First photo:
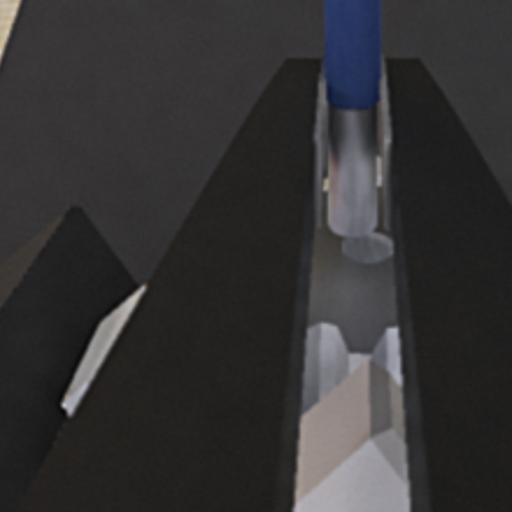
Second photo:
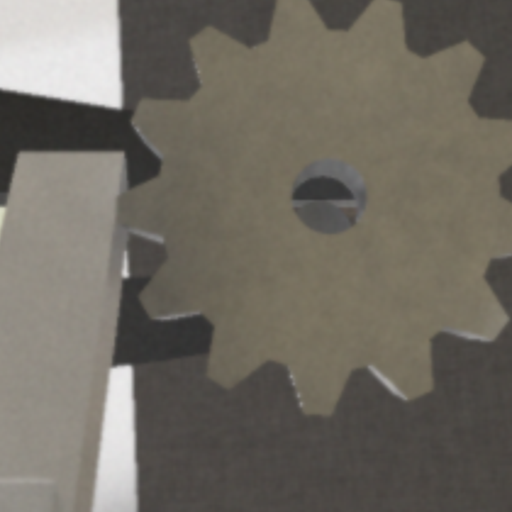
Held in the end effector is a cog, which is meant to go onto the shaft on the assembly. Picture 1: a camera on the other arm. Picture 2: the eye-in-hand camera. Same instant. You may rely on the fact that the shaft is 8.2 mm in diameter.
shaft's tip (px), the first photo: (352, 221)
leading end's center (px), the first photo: (367, 246)
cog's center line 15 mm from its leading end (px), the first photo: (367, 343)
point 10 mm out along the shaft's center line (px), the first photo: (352, 283)
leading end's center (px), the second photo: (322, 209)
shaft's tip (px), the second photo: (320, 231)
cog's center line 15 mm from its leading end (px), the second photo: (329, 196)
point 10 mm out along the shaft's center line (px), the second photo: (328, 224)
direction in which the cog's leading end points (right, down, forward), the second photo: [0.00, 0.16, 0.99]
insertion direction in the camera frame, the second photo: [-0.06, 0.16, 0.99]
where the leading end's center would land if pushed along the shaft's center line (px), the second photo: (319, 212)
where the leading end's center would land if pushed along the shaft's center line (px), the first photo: (367, 222)
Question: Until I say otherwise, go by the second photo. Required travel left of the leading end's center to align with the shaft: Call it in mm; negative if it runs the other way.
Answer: 0
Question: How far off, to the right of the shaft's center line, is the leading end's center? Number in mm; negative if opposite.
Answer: 0
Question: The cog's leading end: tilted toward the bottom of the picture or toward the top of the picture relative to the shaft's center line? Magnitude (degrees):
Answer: 0°
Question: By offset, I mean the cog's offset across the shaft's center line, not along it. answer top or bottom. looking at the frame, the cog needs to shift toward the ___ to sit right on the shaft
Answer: bottom
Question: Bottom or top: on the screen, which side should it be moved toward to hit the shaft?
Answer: bottom
